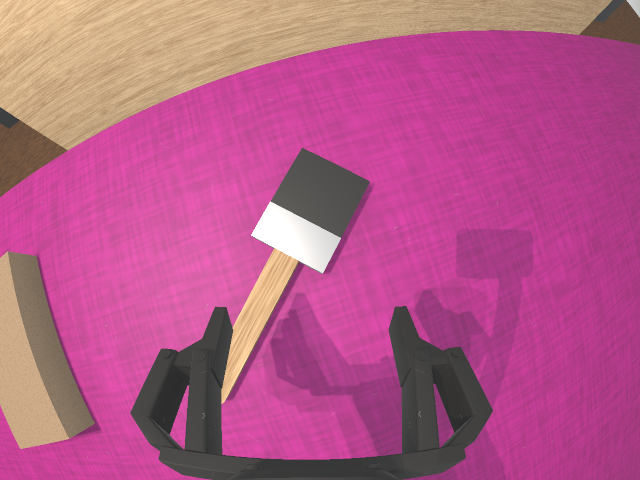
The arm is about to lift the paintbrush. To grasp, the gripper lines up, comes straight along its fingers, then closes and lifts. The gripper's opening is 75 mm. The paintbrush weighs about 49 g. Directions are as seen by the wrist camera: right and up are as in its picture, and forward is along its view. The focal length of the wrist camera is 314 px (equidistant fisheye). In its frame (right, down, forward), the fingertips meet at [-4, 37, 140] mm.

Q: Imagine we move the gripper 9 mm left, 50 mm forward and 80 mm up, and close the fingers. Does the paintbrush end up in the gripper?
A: No

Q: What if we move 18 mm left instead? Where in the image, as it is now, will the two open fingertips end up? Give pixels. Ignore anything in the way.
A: [194, 317] and [353, 320]

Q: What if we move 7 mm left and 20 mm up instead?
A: [214, 275] and [378, 276]

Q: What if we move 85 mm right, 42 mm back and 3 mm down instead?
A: [446, 355] and [587, 329]

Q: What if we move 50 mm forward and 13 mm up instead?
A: [251, 278] and [374, 277]
